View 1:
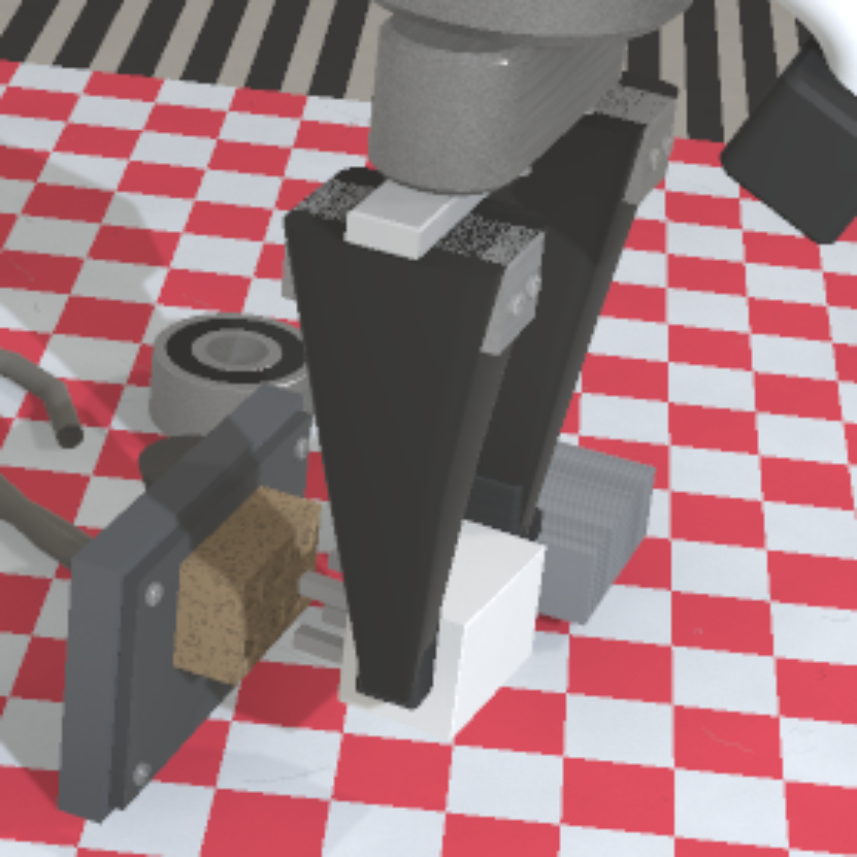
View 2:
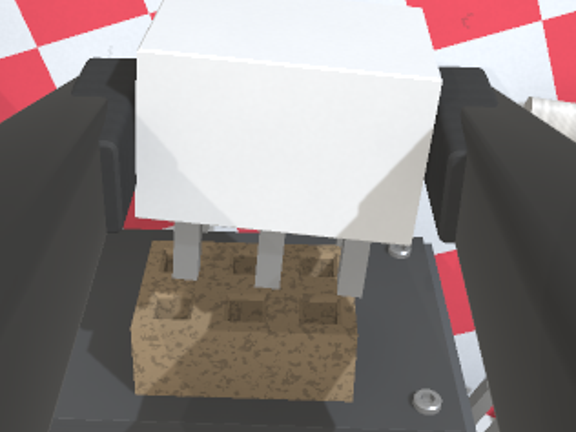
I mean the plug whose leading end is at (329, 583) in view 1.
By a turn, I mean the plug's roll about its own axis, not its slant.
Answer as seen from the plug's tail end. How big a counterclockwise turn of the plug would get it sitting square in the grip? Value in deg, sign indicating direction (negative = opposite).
2
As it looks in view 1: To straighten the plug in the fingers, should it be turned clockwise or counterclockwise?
counterclockwise
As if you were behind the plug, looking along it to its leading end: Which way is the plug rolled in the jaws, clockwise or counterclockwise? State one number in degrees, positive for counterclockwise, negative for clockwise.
-2
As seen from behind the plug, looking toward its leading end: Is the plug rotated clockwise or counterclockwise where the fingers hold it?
clockwise
